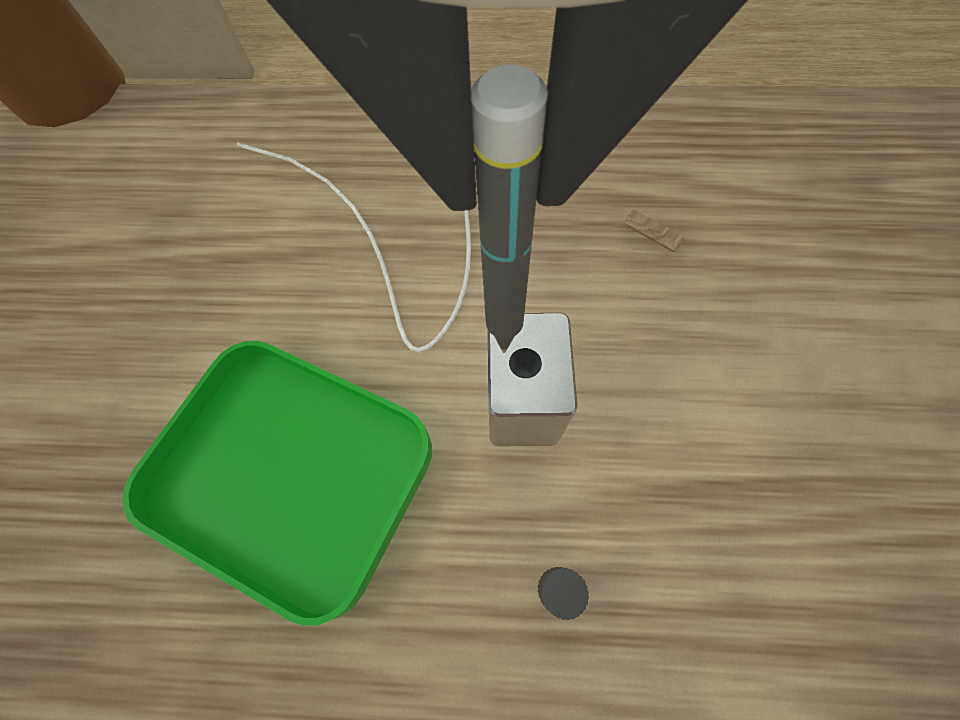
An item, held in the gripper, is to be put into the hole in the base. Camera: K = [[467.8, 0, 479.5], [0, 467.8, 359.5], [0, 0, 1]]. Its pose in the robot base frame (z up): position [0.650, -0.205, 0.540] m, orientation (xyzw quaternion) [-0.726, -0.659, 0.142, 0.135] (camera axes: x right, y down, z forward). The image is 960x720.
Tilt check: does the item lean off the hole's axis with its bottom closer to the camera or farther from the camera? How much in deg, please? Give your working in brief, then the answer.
If it were straight, the item would be seen about 24° from end-on
It's seen about 23° from end-on
Its rear end leans 24 - 23 = 1° closer to the camera, so its bottom points farther from the camera
Answer: 1 degree farther
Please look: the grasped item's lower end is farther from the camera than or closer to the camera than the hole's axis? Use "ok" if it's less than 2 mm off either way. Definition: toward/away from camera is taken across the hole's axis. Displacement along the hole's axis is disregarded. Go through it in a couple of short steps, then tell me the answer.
Bottom at (504, 351), hole at (525, 363)
Gap along the axis ≈ 30.7 mm
Pushed straight in, it lands at (502, 385)
Its miss has a component of 24.6 px closer to the camera
Scale that way ≈ 2.55 px/mm
Offset = 24.6 / 2.55 = 9.6 mm
Answer: Closer
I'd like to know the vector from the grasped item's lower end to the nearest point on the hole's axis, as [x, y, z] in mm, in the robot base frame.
[-7.8, 9.4, 0.0]
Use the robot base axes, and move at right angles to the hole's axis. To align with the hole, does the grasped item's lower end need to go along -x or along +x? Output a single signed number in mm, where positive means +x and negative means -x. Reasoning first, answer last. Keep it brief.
Move right ≈ 7.4 mm, along [0.22, 0.98, 0.00]
Move farther from the camera ≈ 9.7 mm, along [-0.98, 0.22, 0.00]
x: 7.4 × 0.22 + 9.7 × -0.98 = -7.9 mm
Answer: -7.9
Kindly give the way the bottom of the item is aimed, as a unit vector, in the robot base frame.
[-0.02, 0.01, -1.00]
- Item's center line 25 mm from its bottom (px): (504, 313)
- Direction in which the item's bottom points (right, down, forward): [0.04, 0.37, 0.93]
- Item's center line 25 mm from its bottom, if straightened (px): (505, 312)
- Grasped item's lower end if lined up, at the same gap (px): (531, 325)
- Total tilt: 1 degree
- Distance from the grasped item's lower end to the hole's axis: 12.2 mm
